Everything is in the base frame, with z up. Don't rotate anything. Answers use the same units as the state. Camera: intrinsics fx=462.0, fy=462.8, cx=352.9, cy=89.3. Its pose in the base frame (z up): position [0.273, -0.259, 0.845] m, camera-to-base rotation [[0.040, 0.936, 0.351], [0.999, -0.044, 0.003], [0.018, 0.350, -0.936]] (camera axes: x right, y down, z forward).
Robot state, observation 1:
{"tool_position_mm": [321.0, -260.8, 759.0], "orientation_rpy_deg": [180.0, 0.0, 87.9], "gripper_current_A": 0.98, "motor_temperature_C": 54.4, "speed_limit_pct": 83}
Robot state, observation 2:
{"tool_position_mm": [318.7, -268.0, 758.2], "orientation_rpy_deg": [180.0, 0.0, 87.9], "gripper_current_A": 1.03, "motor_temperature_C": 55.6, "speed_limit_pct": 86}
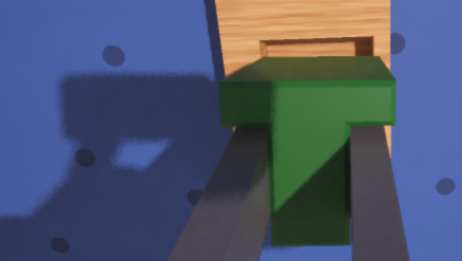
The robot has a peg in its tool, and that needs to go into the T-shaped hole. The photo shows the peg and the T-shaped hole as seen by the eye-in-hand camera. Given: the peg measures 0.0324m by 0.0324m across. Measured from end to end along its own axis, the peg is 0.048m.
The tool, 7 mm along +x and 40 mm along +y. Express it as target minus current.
[7.0, 40.0, 0.0]

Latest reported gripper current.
1.03 A

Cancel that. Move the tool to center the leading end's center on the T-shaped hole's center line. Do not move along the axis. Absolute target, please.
[320.5, -270.0, 758.2]

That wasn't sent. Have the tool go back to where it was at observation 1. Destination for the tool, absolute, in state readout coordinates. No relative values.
[321.0, -260.8, 759.0]
